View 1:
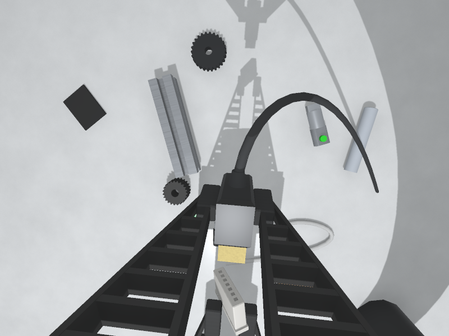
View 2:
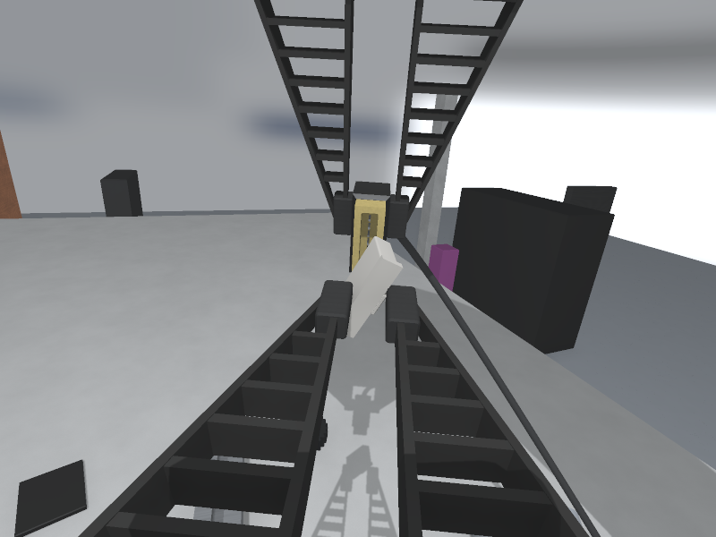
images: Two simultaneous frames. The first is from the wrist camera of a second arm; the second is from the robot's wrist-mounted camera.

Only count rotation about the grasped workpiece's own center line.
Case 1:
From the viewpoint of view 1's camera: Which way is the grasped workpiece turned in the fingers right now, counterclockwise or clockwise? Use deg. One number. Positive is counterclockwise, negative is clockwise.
+27.0
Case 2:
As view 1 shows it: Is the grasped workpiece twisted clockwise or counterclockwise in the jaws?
Counterclockwise
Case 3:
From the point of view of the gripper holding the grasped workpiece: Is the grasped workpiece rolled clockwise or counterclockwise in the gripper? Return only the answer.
Clockwise
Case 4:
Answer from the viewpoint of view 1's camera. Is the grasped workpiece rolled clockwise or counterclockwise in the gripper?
Counterclockwise
